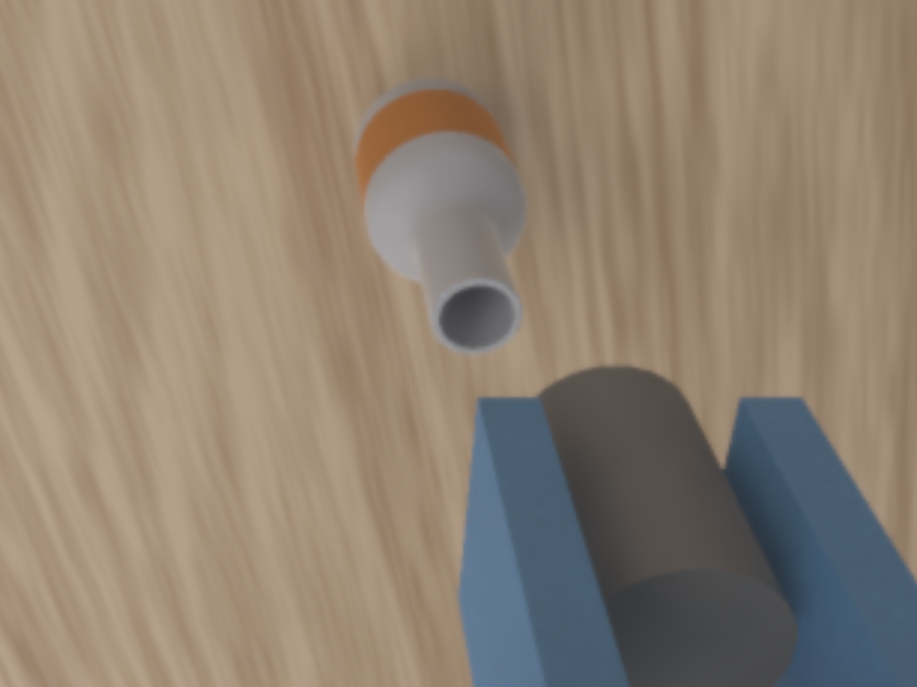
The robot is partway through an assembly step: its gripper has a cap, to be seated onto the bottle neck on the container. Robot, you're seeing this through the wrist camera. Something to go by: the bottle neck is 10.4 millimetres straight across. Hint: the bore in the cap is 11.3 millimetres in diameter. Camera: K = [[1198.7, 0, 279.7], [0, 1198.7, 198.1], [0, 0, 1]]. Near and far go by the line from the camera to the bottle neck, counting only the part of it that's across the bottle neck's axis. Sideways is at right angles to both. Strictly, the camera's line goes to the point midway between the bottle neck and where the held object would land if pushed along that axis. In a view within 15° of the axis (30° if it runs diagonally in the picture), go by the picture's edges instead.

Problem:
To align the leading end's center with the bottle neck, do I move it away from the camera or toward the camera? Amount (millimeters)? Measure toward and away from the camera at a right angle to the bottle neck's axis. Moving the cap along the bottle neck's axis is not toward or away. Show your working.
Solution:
Leading end at (602, 436), bottle neck at (477, 317)
Gap along the axis ≈ 37.6 mm
Pushed straight on, it lands at (512, 212)
Its miss has a component of 89.3 px toward the camera
Scale that way ≈ 7.67 px/mm
Offset = 89.3 / 7.67 = 11.6 mm
Final answer: Away, 11.6 mm
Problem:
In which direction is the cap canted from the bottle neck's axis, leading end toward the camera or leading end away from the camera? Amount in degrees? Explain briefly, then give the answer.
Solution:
Leading end at (602, 436)
20 mm back along its center line: (677, 635)
If it were straight, that would be at (681, 634)
The difference has a component of 0.3 px away from the camera
At about 10.66 px/mm, that's 0.3 / 10.66 = 0.0 mm
Its back end leans asin(0.0 / 20) = 0° that way
Final answer: 0 deg
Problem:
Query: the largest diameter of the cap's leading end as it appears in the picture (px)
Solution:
184 px
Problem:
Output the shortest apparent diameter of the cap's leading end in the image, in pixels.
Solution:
139 px
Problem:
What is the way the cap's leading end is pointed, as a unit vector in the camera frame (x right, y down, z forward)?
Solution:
[-0.01, -0.47, 0.88]
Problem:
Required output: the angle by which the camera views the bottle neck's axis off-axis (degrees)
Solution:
35 deg
